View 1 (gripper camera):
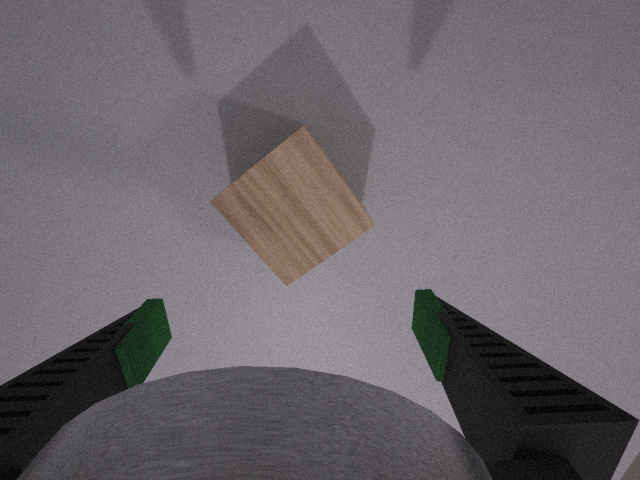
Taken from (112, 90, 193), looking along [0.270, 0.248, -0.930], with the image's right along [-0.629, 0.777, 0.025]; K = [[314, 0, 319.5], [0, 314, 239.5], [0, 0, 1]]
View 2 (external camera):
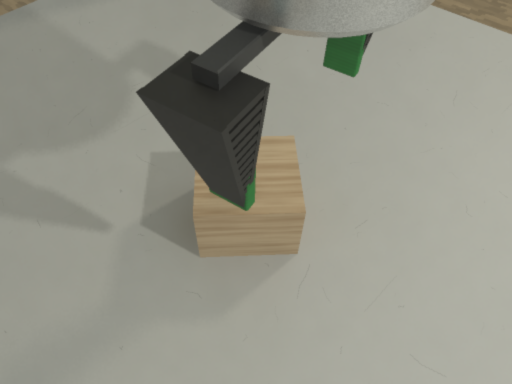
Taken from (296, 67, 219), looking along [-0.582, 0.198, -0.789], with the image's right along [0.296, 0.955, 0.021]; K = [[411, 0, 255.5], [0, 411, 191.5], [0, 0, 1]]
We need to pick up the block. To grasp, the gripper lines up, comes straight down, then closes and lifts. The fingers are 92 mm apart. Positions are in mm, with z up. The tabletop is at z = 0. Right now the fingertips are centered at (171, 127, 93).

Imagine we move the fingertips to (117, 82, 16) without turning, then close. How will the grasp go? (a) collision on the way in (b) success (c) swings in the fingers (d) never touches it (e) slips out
e
